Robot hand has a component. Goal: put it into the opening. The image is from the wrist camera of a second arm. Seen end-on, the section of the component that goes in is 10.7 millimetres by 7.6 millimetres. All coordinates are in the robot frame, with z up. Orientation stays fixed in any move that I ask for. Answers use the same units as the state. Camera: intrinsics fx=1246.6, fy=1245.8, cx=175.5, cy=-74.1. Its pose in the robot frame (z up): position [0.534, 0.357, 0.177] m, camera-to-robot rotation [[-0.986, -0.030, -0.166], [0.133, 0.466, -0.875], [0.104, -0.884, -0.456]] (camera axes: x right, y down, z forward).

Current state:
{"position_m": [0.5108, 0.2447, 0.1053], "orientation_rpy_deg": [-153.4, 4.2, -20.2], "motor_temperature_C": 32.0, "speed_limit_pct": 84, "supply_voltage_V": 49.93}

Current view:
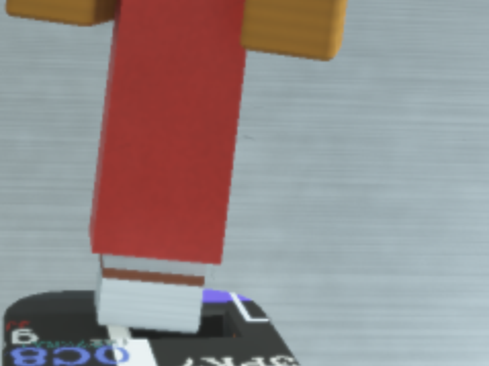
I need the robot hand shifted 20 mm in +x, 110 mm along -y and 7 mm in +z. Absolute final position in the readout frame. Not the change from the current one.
[0.5308, 0.1347, 0.1123]
